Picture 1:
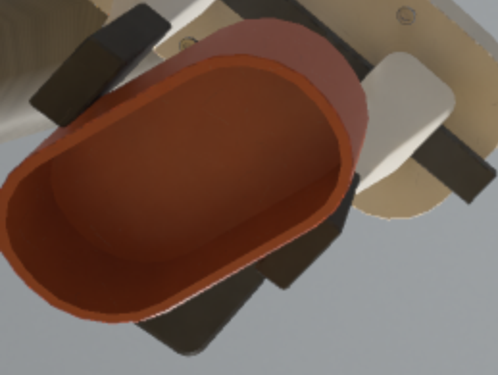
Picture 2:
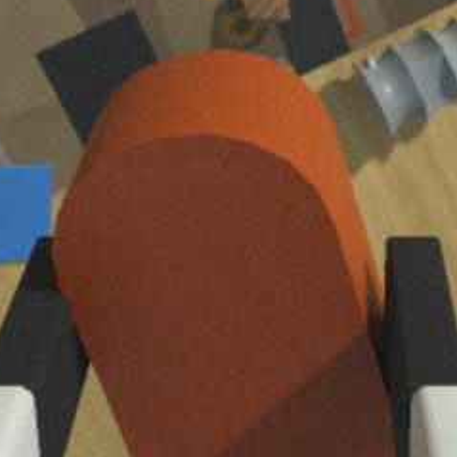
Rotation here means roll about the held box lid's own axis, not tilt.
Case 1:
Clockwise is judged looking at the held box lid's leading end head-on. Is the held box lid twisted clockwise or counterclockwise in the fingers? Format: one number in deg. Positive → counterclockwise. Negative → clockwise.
-16
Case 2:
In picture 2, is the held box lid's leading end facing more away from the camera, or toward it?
Away
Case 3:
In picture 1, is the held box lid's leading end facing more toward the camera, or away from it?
Toward
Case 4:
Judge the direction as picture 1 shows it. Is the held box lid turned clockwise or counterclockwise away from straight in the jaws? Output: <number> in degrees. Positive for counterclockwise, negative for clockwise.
-16
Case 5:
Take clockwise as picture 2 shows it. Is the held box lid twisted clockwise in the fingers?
No
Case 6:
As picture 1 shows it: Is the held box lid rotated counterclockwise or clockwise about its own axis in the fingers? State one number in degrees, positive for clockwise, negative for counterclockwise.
+16
